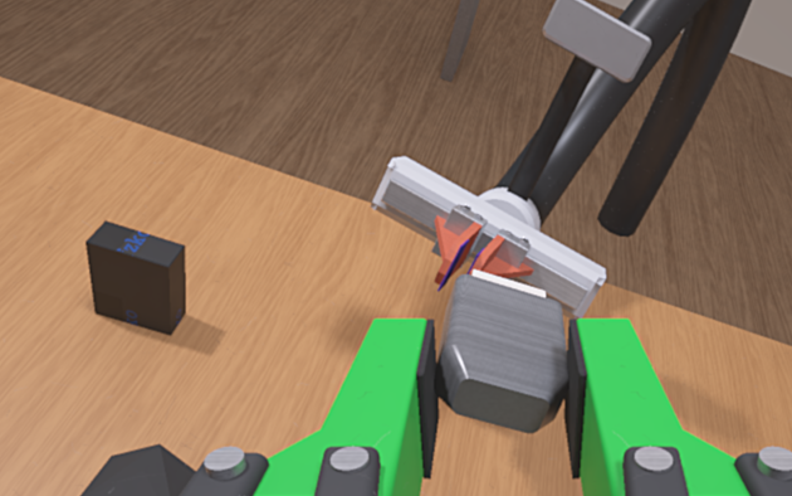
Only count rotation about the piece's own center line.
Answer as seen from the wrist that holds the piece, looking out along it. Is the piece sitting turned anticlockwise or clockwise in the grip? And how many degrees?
18° clockwise
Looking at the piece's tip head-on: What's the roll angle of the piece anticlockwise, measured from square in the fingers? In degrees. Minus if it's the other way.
18
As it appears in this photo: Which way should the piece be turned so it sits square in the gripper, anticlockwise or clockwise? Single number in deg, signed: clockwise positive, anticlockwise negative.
-18
